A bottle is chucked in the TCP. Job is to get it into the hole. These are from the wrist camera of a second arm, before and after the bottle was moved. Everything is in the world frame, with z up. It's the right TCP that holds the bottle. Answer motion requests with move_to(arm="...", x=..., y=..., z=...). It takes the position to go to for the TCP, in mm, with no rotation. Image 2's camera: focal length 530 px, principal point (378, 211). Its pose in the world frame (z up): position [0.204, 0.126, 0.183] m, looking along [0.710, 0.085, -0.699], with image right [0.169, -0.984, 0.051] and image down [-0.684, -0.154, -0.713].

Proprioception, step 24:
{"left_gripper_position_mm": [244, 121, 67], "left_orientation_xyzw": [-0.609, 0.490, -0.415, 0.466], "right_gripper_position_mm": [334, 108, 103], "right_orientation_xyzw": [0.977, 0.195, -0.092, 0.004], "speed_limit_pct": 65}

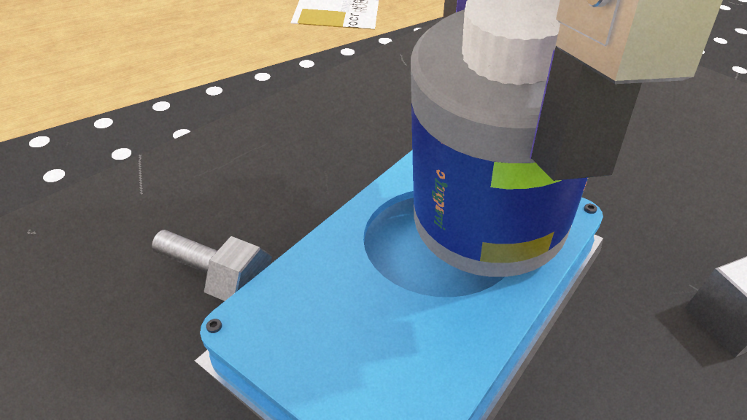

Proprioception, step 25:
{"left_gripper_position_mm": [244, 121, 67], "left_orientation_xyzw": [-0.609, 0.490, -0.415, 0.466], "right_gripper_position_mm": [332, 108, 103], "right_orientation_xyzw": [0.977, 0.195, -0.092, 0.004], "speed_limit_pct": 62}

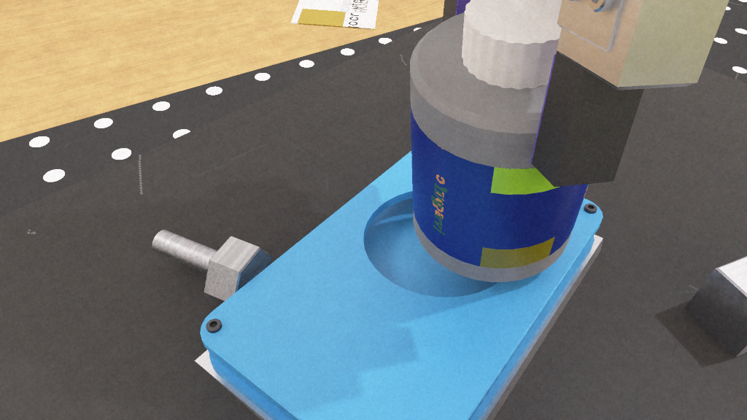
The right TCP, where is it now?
[332, 108, 103]
